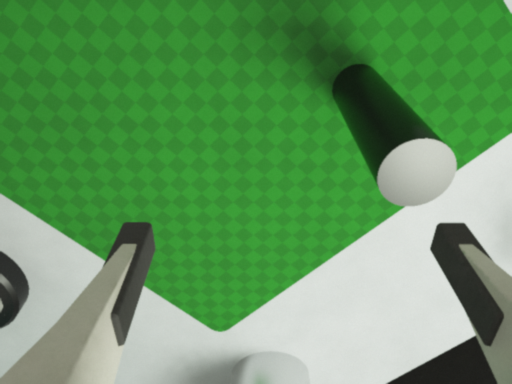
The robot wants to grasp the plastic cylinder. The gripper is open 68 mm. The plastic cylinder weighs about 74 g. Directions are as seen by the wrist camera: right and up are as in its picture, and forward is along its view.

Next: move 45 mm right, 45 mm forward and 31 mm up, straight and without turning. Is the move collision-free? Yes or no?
Yes

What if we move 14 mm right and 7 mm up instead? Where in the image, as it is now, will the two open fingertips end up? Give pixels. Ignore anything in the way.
[210, 206] and [488, 206]

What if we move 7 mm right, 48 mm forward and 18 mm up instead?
[206, 172] and [393, 172]

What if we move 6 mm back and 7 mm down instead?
[148, 269] and [443, 269]
